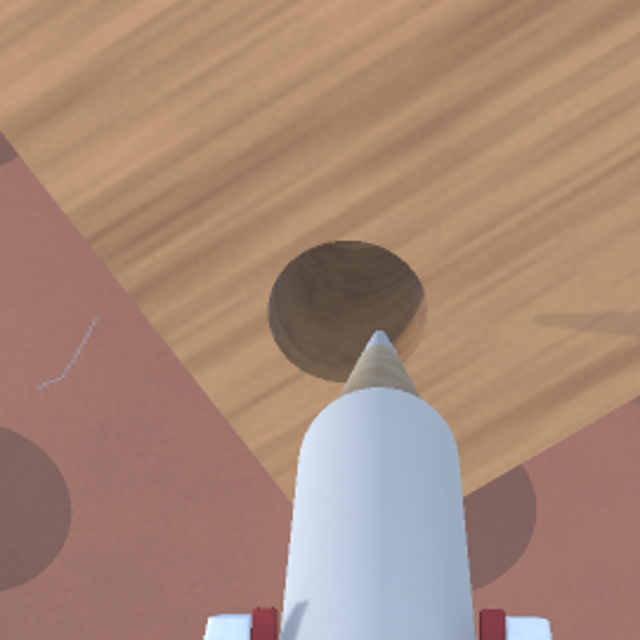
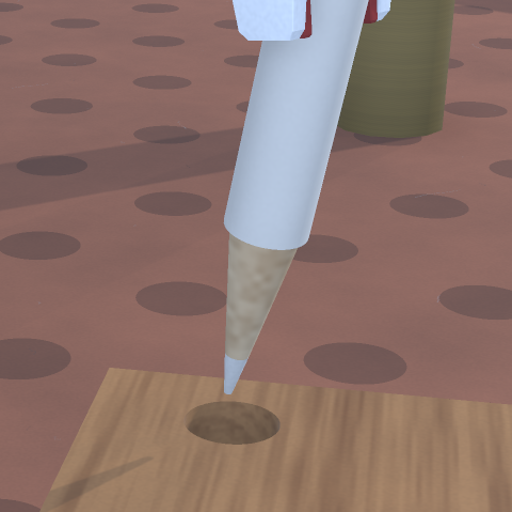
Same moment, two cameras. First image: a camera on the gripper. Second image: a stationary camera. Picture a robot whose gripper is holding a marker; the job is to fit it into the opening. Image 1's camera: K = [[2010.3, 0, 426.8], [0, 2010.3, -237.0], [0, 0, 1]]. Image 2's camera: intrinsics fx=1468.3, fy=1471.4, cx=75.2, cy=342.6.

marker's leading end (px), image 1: (379, 337)
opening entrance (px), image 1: (347, 312)
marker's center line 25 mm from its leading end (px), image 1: (379, 441)
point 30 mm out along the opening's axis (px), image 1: (339, 500)
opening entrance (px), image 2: (231, 422)
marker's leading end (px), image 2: (227, 392)
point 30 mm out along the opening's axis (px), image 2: (240, 250)
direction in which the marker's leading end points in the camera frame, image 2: [-0.14, 0.84, 0.53]
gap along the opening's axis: 7.0 mm
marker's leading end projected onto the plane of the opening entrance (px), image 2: (226, 431)
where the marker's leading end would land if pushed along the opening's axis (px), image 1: (380, 298)

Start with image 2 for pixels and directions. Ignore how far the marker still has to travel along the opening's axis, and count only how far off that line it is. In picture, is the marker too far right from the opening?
No

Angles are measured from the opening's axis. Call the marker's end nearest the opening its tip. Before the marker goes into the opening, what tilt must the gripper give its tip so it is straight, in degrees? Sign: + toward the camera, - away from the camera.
+8°

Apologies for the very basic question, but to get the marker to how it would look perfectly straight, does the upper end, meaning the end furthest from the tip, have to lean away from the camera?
Yes

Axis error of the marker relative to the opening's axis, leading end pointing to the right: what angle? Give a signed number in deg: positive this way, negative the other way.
-9

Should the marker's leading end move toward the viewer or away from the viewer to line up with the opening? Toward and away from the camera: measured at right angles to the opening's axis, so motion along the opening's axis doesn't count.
away

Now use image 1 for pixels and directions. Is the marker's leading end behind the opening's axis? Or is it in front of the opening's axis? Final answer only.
in front

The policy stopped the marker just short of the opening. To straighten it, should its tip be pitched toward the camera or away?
Its tip should be pitched toward the camera.
